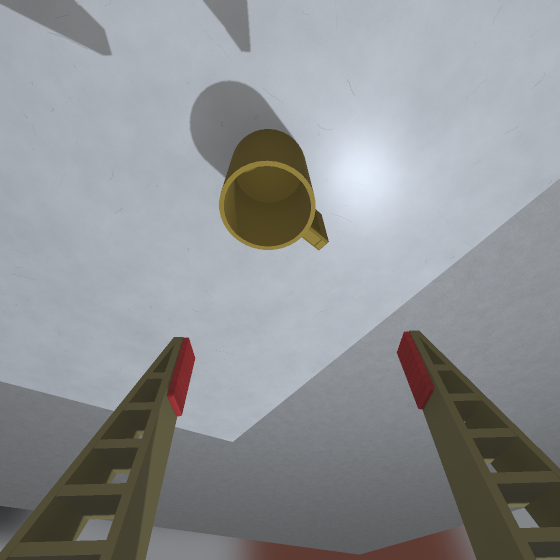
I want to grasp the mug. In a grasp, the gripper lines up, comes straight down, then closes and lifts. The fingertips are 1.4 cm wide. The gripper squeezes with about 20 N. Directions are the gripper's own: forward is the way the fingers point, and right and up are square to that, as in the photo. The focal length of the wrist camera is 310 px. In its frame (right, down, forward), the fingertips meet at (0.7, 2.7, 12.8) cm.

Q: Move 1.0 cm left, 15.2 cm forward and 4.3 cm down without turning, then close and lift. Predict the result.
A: A finger hits the mug on the way in.

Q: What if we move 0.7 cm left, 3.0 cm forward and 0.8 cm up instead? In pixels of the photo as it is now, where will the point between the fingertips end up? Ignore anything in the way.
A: (278, 285)

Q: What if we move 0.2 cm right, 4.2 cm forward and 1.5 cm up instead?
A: (295, 256)

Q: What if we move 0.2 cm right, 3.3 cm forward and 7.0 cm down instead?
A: (295, 374)

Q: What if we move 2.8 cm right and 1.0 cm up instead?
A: (367, 326)

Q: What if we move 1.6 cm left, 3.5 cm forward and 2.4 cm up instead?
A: (256, 250)

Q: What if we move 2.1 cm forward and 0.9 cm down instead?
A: (293, 322)

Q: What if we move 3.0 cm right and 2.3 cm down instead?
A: (361, 374)

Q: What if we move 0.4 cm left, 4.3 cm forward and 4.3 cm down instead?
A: (284, 334)
